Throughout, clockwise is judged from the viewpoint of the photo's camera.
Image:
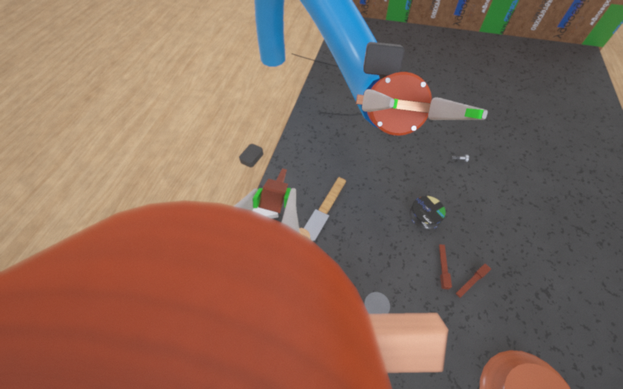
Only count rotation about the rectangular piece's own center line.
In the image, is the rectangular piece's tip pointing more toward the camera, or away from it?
Away
